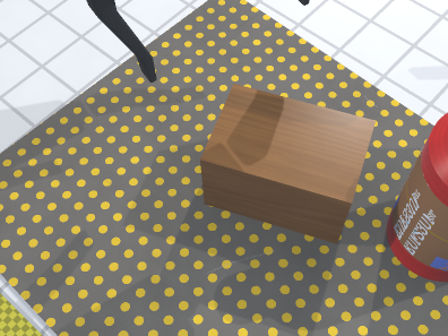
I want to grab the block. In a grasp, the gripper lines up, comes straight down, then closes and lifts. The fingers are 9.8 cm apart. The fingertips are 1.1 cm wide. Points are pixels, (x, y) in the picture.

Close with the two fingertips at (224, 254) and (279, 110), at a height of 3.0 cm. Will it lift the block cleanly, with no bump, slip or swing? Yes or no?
Yes
